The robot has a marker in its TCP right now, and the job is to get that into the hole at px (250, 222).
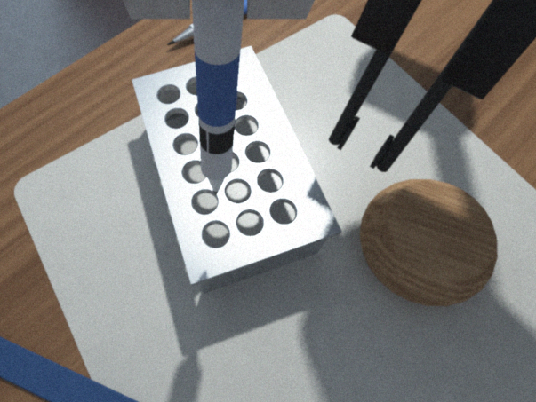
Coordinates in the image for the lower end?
[216, 193]

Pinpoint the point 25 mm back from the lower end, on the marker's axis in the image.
[216, 162]

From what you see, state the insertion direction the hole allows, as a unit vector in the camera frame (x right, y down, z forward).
[0.03, 0.49, 0.87]

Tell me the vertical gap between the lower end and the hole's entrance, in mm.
37.7

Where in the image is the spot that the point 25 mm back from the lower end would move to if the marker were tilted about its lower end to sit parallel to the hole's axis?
[213, 167]

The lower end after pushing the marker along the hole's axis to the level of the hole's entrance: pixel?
[219, 223]

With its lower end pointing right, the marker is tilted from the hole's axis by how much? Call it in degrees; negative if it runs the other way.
-2.6

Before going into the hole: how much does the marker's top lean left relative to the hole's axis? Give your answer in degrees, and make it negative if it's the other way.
-2.6

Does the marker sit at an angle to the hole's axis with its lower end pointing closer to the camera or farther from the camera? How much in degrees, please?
4.0 deg closer

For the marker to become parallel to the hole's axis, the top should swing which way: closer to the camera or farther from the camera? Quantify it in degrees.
4.0 deg closer
